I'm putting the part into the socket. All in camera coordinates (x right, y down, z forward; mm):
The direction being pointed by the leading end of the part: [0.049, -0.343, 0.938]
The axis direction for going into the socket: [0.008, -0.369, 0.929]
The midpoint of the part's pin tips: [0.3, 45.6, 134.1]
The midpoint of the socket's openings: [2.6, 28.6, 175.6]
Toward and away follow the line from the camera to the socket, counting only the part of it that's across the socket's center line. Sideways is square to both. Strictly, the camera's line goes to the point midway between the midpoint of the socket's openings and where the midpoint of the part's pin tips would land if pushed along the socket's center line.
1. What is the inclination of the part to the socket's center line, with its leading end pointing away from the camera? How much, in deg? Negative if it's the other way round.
1.6
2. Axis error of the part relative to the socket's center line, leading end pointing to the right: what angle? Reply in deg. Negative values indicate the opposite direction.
2.4
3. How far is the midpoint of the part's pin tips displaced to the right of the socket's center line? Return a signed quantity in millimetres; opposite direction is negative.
-1.9
